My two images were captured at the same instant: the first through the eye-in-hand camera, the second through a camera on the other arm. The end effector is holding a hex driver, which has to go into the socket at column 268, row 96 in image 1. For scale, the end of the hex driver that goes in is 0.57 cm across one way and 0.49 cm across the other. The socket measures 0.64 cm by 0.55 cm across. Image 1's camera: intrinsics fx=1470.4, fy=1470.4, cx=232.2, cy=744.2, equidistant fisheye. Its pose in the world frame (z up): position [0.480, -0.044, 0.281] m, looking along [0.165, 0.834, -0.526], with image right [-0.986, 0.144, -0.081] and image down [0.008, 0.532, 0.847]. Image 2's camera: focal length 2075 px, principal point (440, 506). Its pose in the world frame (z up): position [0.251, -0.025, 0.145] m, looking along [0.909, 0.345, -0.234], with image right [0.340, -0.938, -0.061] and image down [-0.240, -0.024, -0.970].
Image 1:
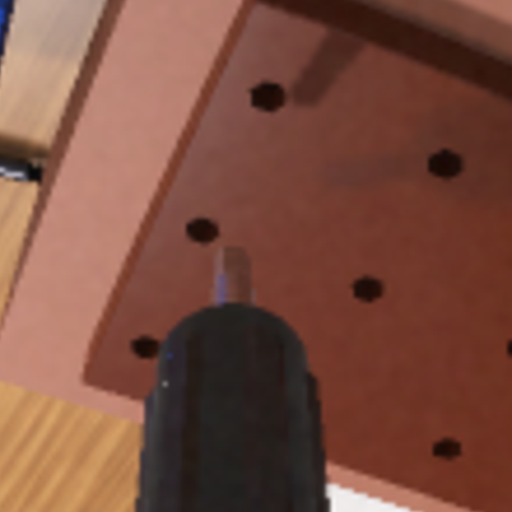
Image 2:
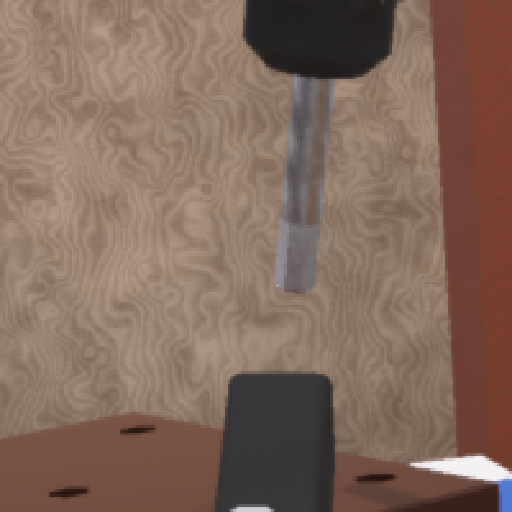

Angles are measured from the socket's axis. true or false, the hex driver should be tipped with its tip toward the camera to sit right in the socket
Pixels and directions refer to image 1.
true

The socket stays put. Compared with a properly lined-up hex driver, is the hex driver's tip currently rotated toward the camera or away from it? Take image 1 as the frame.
The tip is rotated 14° away from the camera.

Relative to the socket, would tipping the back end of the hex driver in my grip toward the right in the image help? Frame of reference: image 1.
No

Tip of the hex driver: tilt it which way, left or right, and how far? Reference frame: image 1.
3° to the right

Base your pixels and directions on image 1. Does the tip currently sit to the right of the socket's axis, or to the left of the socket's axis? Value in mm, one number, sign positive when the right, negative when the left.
-2.3

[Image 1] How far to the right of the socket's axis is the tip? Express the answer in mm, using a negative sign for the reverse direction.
-2.3

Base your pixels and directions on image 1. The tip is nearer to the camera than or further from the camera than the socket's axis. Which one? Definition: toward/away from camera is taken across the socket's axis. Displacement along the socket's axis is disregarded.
Further

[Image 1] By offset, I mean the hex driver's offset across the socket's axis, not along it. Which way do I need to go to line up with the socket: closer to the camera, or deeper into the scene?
Closer to the camera.

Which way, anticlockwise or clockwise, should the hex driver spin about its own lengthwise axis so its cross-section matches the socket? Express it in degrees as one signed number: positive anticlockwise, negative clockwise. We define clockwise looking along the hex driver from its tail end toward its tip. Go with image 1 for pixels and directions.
-21
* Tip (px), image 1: (232, 260)
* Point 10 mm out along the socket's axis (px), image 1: (264, 131)
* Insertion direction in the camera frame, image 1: [0.08, -0.85, 0.53]
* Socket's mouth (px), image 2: (375, 478)
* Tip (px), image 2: (294, 287)
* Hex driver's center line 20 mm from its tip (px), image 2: (307, 147)
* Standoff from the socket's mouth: 25.8 mm
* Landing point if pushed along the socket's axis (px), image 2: (308, 467)
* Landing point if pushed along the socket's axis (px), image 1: (245, 162)

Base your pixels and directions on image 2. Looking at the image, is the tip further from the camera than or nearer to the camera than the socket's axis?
Further

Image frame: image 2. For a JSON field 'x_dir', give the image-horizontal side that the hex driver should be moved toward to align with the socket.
right

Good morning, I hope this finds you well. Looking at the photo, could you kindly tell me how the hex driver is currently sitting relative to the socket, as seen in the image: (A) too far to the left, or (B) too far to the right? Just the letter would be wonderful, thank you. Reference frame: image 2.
A
